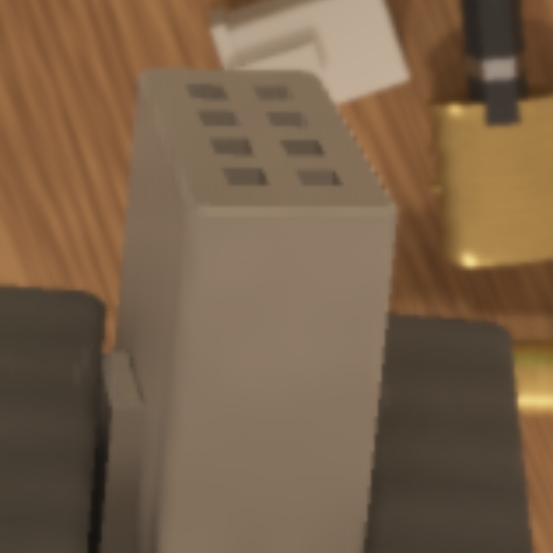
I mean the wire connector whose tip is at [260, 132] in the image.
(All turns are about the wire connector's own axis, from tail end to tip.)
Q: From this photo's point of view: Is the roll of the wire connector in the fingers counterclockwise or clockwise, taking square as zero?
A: Counterclockwise
